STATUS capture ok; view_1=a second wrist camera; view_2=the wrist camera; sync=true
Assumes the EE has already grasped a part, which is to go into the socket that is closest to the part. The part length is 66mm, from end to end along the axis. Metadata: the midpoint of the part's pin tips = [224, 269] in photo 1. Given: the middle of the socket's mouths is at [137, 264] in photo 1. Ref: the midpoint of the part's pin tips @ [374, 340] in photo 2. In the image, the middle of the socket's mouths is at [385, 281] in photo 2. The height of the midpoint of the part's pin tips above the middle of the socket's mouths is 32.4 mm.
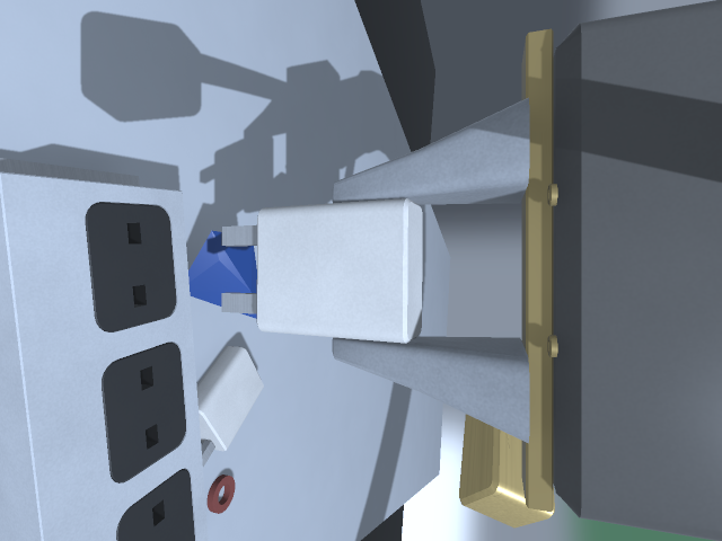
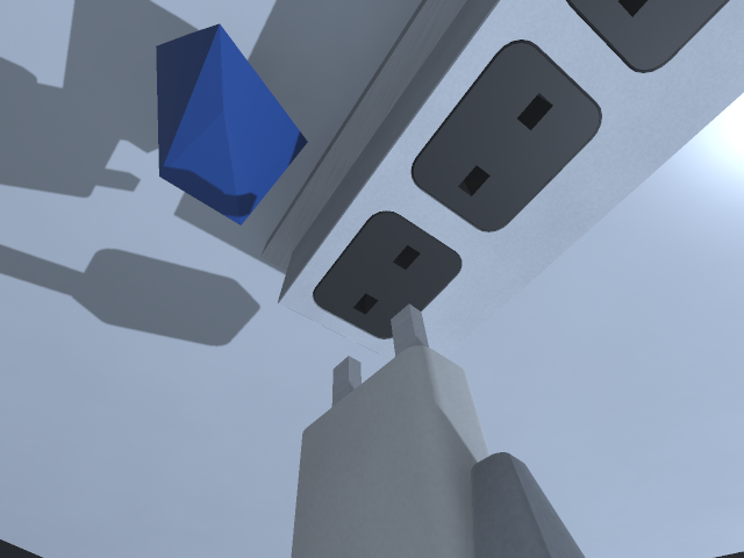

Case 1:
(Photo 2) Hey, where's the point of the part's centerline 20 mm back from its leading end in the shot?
[380, 408]

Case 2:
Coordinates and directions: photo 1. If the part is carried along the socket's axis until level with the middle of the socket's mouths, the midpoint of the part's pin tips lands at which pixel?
[151, 269]

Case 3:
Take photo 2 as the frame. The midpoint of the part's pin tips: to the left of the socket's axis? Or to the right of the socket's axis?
left

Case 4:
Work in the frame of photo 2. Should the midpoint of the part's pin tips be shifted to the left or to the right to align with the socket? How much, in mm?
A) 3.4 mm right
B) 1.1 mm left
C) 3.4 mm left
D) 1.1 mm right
A

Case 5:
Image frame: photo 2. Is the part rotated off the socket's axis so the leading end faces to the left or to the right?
left

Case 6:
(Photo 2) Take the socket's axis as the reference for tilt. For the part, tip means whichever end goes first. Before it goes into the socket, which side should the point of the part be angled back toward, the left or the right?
It should be angled back toward the right.

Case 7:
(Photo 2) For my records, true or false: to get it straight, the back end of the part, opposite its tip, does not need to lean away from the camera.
True

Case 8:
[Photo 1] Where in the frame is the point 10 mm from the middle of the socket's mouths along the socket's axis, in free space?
[159, 264]

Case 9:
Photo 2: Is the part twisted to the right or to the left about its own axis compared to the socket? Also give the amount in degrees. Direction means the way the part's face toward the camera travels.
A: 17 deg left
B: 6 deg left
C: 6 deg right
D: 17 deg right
C

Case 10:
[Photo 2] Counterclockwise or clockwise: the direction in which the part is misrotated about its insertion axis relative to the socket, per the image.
clockwise

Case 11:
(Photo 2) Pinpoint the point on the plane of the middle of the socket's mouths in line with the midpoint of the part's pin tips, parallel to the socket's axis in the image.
[373, 268]

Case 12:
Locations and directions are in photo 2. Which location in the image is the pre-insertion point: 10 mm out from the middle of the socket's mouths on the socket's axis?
[386, 301]

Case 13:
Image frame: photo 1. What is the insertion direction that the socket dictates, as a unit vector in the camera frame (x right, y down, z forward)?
[-0.94, 0.00, 0.34]

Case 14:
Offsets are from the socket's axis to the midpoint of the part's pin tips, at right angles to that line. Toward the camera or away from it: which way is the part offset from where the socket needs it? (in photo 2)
Toward

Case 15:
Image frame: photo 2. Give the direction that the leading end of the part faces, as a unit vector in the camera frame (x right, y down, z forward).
[-0.05, -0.60, 0.80]

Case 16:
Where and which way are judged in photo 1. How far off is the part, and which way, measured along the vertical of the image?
1.5 mm toward the bottom

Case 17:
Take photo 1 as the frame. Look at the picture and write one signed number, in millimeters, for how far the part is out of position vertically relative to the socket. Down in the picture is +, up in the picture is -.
+1.5 mm
